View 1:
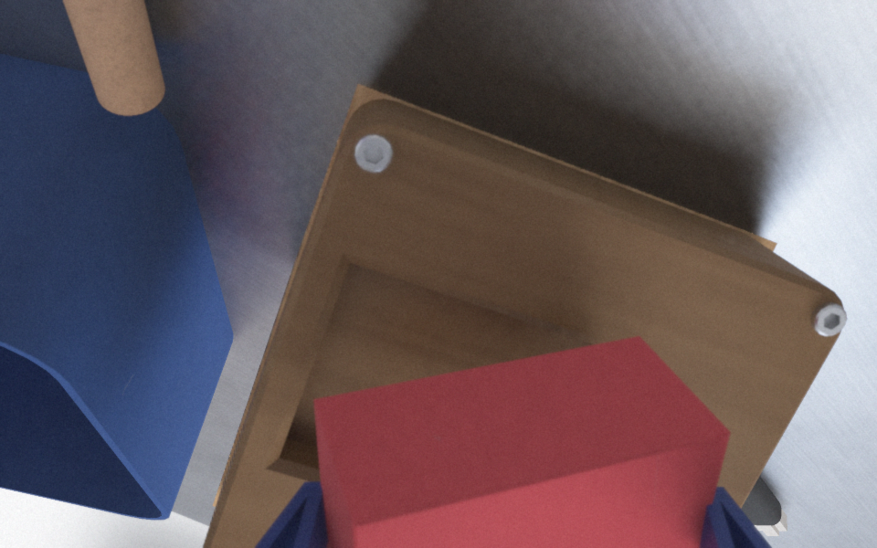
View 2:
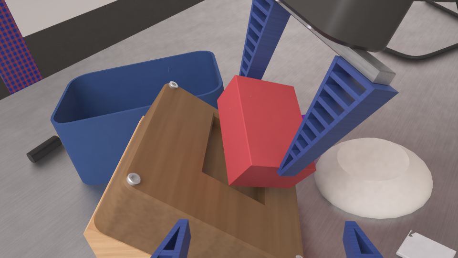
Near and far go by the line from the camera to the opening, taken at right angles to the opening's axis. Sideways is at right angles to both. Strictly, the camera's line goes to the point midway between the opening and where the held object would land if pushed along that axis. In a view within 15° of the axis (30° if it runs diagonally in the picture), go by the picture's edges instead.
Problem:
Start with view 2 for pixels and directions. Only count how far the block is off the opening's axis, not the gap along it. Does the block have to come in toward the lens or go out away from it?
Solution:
out
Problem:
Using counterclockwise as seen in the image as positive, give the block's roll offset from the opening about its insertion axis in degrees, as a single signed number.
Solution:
23
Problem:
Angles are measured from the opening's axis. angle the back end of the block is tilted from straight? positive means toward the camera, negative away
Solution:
+18°
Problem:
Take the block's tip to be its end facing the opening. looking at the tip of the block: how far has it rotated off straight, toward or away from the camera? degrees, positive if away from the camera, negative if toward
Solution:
+18°
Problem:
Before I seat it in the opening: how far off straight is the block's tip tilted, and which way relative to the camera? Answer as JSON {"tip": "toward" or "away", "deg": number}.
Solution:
{"tip": "away", "deg": 18}
